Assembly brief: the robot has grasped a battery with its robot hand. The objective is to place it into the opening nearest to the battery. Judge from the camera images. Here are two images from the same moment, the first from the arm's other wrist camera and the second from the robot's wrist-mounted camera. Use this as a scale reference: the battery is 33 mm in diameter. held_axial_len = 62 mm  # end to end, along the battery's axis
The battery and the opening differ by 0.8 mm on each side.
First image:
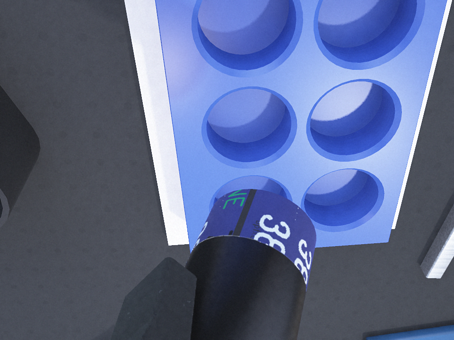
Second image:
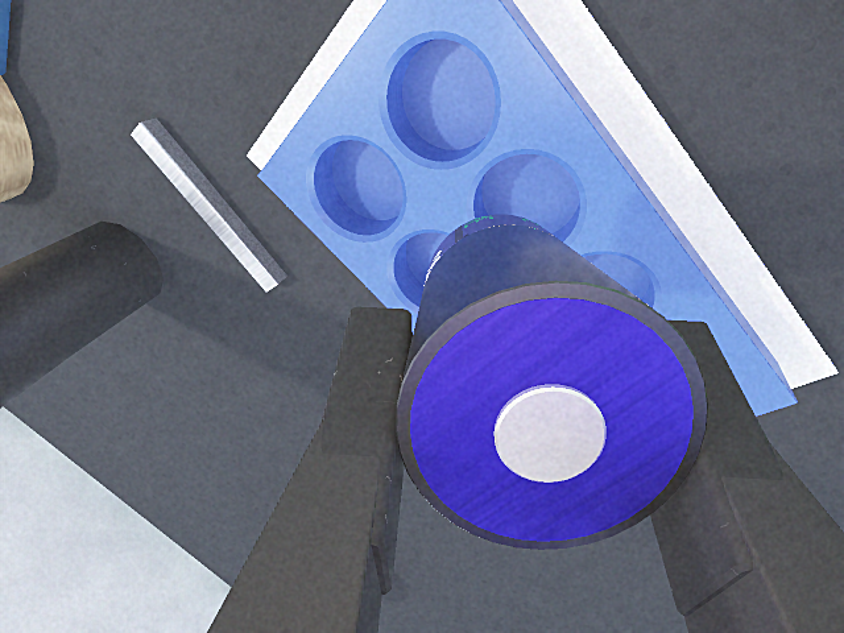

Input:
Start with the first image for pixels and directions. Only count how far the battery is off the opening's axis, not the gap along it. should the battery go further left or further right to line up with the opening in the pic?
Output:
further right

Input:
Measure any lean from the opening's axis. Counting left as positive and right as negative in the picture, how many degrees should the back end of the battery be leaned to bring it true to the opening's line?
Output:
-20°

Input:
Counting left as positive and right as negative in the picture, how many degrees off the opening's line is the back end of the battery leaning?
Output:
20°

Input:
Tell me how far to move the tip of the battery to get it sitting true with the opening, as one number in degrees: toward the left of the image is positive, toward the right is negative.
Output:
20°

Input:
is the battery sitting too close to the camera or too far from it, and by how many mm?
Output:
too far from the camera, 1.2 mm

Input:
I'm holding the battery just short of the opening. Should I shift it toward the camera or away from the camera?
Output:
I should shift it toward the camera.

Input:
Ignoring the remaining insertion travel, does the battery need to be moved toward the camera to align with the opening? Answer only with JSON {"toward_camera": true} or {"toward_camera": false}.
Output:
{"toward_camera": true}
